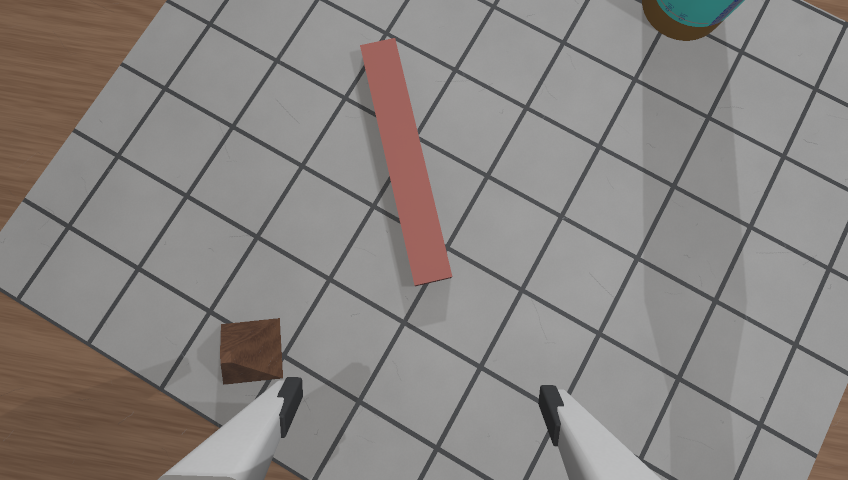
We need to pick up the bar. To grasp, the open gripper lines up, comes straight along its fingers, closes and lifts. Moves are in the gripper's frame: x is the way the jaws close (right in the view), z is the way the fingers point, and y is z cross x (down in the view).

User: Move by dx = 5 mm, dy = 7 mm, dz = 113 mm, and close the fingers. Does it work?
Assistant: No.

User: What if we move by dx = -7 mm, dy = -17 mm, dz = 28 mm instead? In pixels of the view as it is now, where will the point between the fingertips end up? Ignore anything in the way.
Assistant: (403, 307)

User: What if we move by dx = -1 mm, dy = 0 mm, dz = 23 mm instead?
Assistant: (419, 354)
